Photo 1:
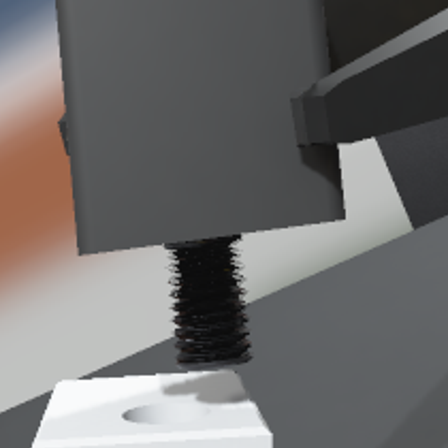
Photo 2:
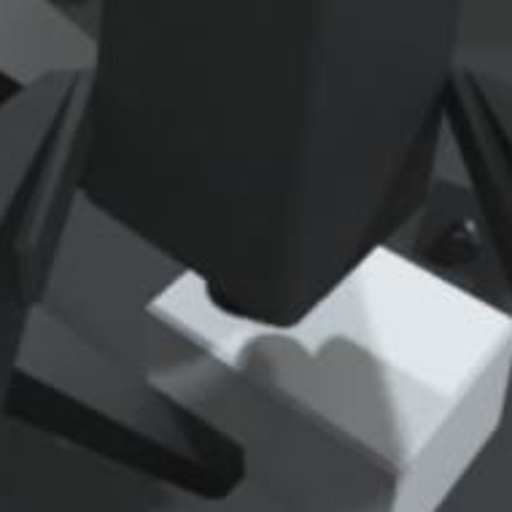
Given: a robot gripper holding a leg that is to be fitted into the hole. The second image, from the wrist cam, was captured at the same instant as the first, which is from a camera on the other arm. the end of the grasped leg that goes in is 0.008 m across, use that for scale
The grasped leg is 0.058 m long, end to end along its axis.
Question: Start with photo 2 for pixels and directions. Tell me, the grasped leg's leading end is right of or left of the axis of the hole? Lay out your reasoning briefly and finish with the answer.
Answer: Tip at [244, 290], hole at [271, 291]
Gap along the axis ≈ 4.7 mm
Pushed straight in, it lands at [243, 323]
Its miss has a component of 26.8 px left
Scale that way ≈ 10.07 px/mm
Offset = 26.8 / 10.07 = 2.7 mm
Answer: Left

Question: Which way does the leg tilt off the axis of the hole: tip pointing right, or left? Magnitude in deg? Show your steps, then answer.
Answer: Tip at [244, 290]
30 mm back along its center line: [279, 33]
If it were straight, that would be at [252, 33]
The difference has a component of 27.1 px right
At about 12.15 px/mm, that's 27.1 / 12.15 = 2.2 mm
Its tail end leans asin(2.2 / 30) = 4° that way, so its tip points left
Answer: Left, 4°

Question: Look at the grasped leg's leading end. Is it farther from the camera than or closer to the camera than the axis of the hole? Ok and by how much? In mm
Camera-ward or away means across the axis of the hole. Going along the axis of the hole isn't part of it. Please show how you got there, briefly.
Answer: Photo 2: tip at [244, 290], hole at [271, 291]
Photo 1: tip at [214, 363], hole at [165, 413]
Let g be the gap along the axis, d the offset away from photo 2's camera, and s the offset to the right in photo 2
s ≈ -2.7 mm
In photo 2 it looks 0.0 mm out along the axis: 0.68 g + 0.73 d + 0.01 s = 0.0
In photo 1 it looks 4.7 mm out along the axis: 0.97 g - 0.14 d + 0.19 s = 4.7
Solving: g = 4.7 mm, d = -4.4 mm
Answer: Closer, 4.4 mm
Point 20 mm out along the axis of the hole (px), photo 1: [154, 211]
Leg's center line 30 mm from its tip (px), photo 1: [183, 47]
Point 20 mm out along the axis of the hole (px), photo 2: [278, 138]
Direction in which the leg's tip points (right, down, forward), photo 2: [-0.06, 0.85, 0.53]
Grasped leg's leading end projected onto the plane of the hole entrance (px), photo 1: [216, 408]
